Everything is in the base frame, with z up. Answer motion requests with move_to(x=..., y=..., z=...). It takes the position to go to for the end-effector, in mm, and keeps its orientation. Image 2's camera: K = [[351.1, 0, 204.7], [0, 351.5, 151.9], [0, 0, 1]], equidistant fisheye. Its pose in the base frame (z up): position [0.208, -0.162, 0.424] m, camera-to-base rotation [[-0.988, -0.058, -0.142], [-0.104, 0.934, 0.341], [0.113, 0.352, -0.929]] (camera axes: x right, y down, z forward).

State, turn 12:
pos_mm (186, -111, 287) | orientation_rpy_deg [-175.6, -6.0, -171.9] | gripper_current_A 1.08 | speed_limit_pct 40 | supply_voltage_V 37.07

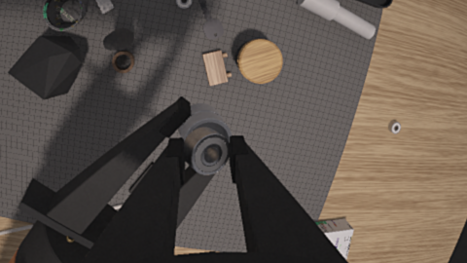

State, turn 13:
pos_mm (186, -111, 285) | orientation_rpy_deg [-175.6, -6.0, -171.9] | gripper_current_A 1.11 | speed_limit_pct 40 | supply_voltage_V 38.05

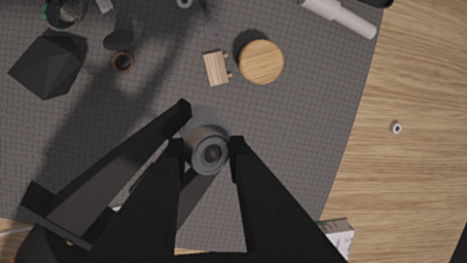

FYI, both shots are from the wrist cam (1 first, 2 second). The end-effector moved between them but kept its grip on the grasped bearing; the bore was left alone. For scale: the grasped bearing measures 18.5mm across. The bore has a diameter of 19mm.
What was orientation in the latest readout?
[-175.6, -6.0, -171.9]

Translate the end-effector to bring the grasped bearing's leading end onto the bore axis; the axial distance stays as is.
move_to(x=181, y=-111, z=285)

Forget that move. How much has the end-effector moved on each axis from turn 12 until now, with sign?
(0, 0, -2)
